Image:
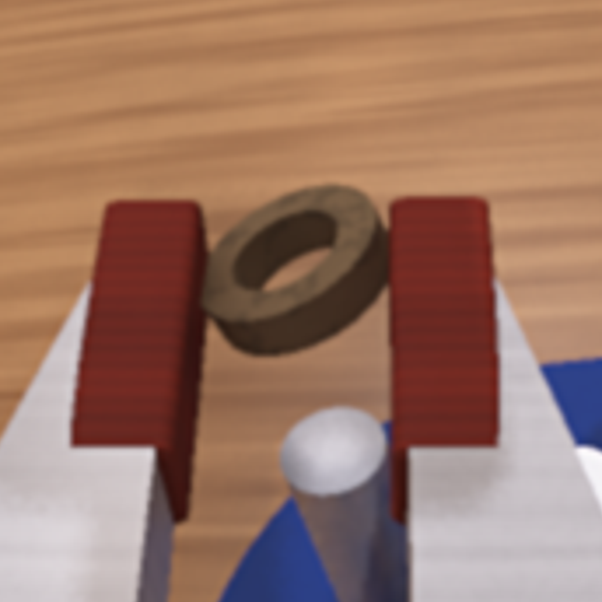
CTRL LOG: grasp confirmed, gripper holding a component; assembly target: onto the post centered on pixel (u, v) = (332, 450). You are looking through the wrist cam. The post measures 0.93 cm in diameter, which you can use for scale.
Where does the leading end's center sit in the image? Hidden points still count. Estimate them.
(308, 288)
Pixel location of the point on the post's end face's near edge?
(346, 490)
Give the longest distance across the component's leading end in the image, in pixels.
194
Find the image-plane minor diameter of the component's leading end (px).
107
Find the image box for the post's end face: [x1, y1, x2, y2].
[279, 408, 385, 494]
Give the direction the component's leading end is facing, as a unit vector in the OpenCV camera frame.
[0.41, 0.71, 0.58]
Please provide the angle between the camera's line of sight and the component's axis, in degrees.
56.5
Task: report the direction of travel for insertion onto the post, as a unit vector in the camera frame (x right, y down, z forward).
[0.21, 0.69, 0.70]
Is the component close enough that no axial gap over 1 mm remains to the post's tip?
no
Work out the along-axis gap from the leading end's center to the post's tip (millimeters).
11
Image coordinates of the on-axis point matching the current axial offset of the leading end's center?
(301, 367)
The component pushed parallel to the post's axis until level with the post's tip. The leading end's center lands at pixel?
(336, 372)
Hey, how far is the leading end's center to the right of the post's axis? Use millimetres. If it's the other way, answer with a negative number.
3
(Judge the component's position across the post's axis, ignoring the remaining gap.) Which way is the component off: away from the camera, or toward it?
away
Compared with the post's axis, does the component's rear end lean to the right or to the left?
left
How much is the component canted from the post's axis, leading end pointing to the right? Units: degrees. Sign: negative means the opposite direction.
10.1
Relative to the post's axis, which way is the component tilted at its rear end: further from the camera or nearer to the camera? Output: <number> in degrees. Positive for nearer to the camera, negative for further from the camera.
-8.8
